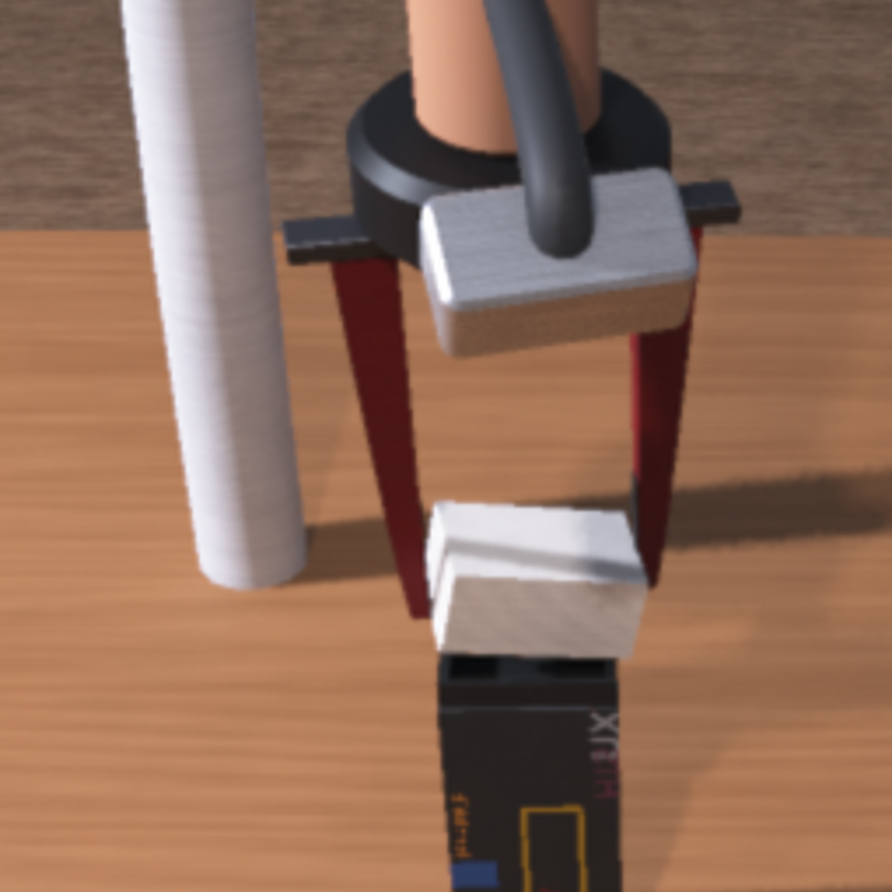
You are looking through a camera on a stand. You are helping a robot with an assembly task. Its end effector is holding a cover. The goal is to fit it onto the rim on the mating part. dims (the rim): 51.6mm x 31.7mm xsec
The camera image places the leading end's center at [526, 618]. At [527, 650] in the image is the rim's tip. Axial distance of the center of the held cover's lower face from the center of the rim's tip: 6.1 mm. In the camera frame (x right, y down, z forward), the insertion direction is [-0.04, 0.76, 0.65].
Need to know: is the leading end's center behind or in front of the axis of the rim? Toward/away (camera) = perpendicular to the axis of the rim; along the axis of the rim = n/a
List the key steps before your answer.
Leading end at [526, 618], rim at [527, 650]
Gap along the axis ≈ 6.1 mm
Pushed straight on, it lands at [527, 635]
Its miss has a component of 14.9 px away from the viewer
Scale that way ≈ 2.01 px/mm
Offset = 14.9 / 2.01 = 7.4 mm
Final answer: behind

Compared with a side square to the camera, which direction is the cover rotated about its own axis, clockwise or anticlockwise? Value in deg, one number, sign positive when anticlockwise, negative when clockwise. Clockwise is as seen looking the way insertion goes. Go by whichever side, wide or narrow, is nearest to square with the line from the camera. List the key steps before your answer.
Across its leading end, its midline runs from [431, 614] to [618, 622]
Square to the camera, that would run from [431, 599] to [620, 638]
So it's rolled about 16° anticlockwise
Final answer: 16

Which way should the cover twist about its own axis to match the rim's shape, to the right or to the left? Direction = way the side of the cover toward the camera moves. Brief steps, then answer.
Across its leading end, its midline runs from [431, 614] to [618, 622]
Matched to the rim, that would run from [430, 604] to [620, 633]
So it's rolled about 11° to the right
Final answer: left

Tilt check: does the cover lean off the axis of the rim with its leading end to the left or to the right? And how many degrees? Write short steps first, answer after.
Leading end at [526, 618]
20 mm back along its center line: [537, 563]
If it were straight, that would be at [523, 562]
The difference has a component of 13.8 px to the right
At about 3.48 px/mm, that's 13.8 / 3.48 = 4.0 mm
Its upper end leans asin(4.0 / 20) = 12° that way, so its leading end points to the left
Final answer: left, 12°
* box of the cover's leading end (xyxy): [423, 578, 630, 659]
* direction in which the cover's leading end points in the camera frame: [-0.23, 0.76, 0.61]
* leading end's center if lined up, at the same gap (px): [526, 633]
